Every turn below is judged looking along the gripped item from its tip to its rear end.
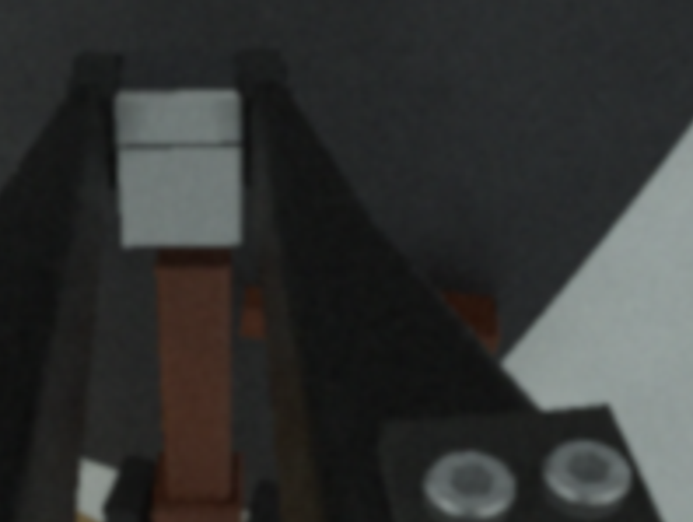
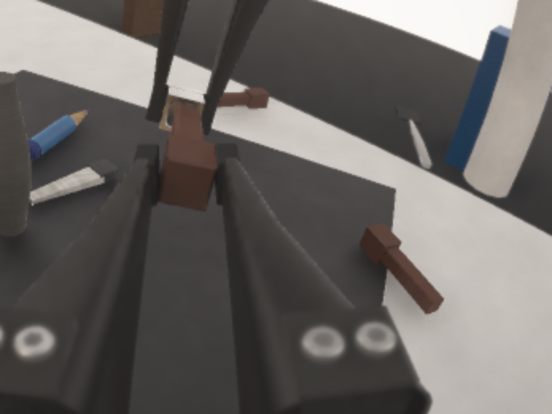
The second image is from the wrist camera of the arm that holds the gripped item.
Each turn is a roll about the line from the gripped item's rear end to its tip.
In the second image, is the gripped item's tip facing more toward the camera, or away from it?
away
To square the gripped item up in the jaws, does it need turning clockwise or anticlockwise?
clockwise
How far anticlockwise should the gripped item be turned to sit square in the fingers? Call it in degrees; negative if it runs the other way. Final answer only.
-13.7
